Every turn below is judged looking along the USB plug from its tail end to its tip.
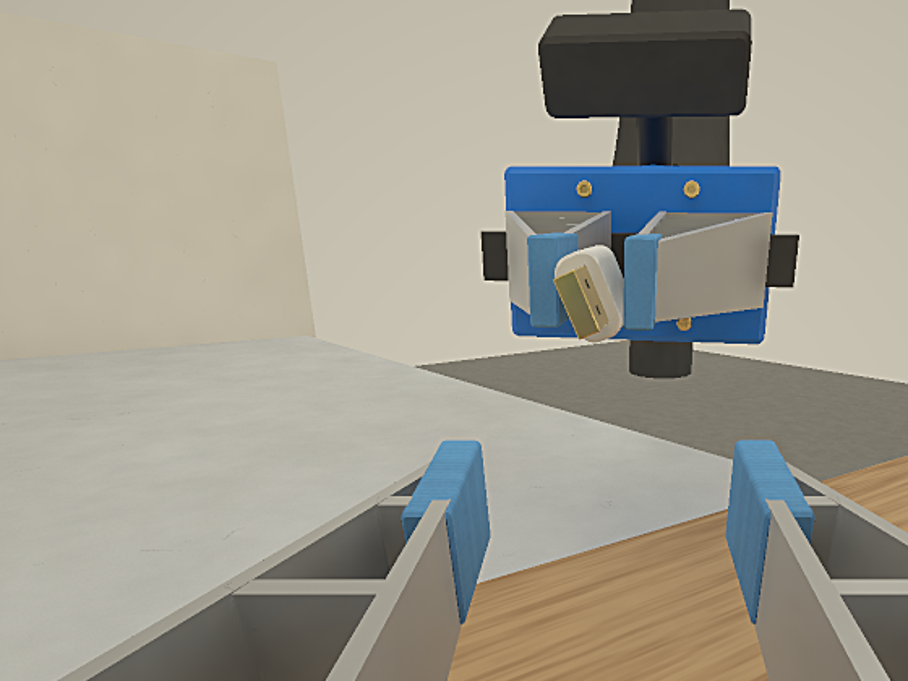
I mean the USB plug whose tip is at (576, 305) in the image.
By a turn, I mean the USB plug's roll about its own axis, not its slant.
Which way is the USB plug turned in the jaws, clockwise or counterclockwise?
clockwise
